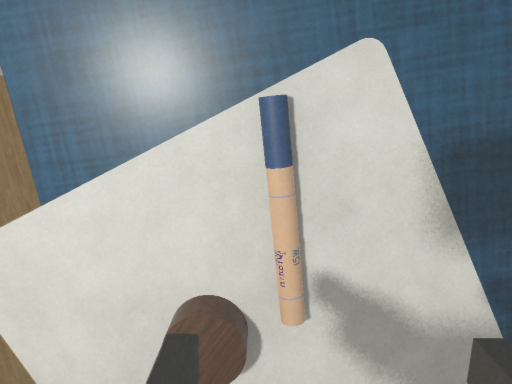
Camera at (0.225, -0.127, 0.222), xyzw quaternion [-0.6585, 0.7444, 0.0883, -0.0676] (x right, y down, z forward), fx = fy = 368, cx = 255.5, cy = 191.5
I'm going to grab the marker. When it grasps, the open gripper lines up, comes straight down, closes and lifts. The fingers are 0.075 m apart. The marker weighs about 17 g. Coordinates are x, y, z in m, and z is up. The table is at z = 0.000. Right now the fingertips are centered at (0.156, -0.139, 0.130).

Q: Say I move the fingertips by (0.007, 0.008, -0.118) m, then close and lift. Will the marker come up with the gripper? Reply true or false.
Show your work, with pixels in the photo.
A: Open fingertips: (217, 214) and (344, 216)
Their height above the table: 0.012 m
Way in: clear.
The fingers overlap it by 0.004 m from their tips.
They meet a corner or a slope.
That's too steep for friction to hold.
Answer: false

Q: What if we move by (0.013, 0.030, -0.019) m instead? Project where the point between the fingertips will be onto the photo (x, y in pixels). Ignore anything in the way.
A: (226, 290)

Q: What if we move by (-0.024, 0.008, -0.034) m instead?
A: (299, 354)

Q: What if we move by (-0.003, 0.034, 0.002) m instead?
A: (215, 381)

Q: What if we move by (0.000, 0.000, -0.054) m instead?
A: (308, 272)

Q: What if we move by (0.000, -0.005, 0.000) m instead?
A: (350, 352)

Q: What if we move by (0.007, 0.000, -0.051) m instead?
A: (308, 258)

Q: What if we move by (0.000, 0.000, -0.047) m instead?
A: (311, 279)
